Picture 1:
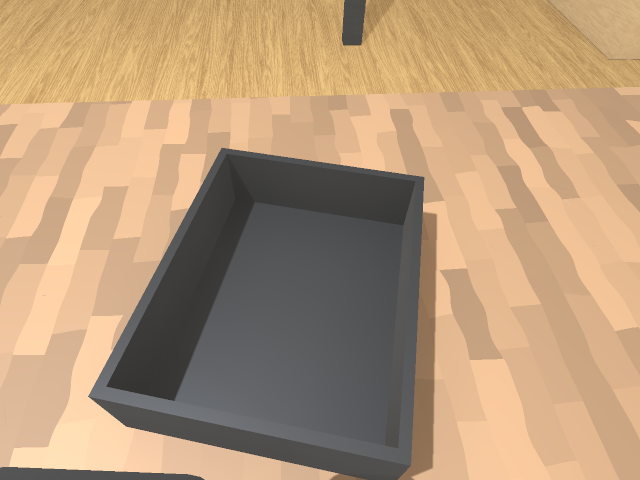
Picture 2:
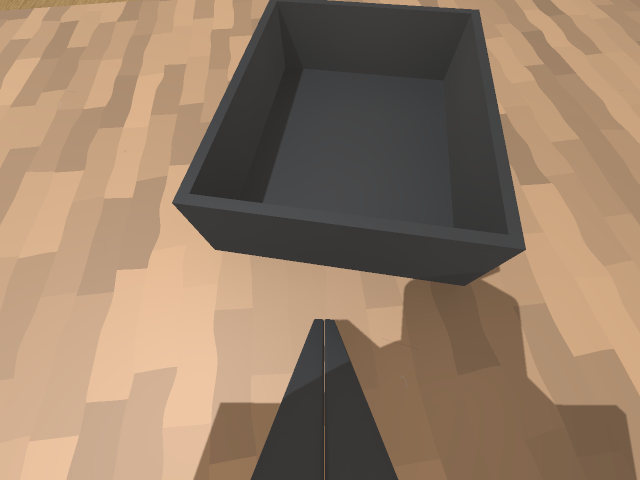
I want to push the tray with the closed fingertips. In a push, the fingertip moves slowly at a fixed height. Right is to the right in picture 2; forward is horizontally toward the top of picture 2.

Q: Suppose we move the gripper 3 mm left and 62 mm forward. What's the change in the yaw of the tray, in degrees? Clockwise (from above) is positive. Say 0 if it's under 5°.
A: 8

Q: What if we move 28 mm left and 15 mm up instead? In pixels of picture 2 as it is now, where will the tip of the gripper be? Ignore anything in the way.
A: (224, 331)

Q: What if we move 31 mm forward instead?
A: (323, 251)

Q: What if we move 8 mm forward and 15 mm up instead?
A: (324, 304)

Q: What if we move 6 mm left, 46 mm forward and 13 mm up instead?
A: (306, 199)

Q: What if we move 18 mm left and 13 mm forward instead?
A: (272, 297)
